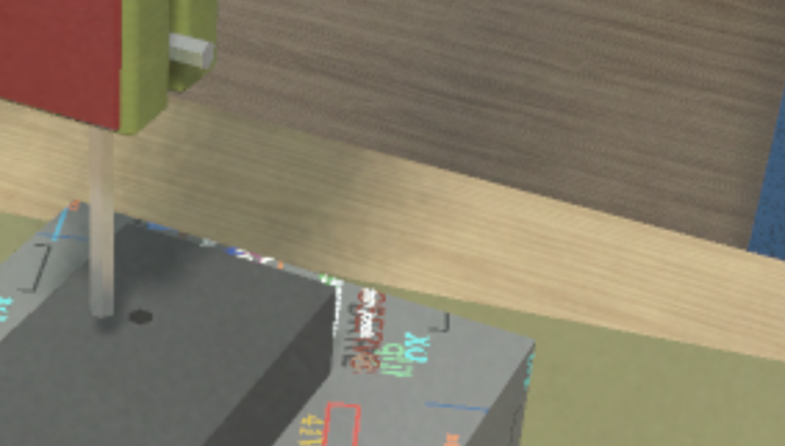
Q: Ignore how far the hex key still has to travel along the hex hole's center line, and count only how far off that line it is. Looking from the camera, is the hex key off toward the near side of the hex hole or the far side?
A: Near side
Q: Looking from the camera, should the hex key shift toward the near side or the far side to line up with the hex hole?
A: Far side
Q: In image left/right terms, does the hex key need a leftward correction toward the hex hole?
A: No
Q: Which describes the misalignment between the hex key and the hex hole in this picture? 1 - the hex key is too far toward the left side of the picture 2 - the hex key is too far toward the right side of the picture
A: 1
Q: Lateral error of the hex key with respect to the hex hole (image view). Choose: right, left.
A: Left
